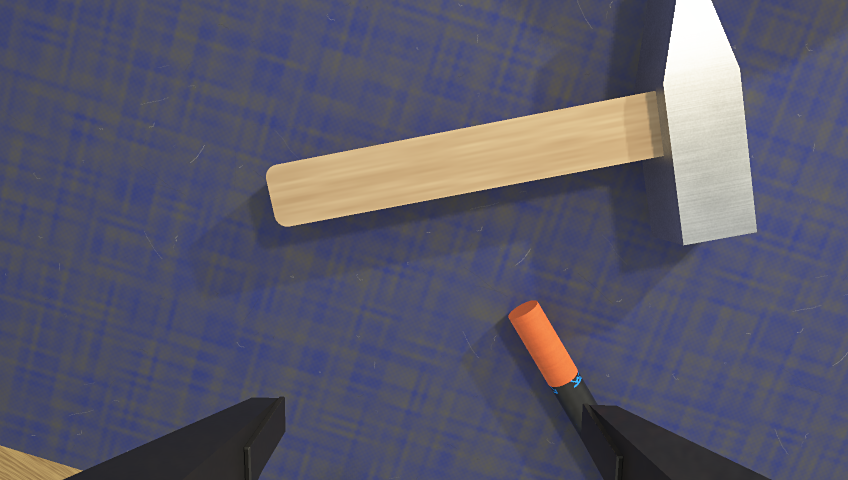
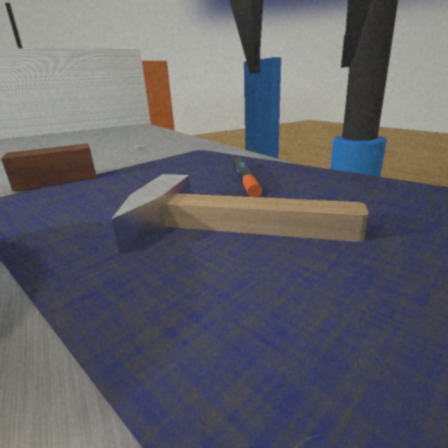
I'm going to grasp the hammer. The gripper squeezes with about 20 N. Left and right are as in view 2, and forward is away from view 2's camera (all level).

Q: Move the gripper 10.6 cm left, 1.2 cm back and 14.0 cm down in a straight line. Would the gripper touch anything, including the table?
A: Yes.
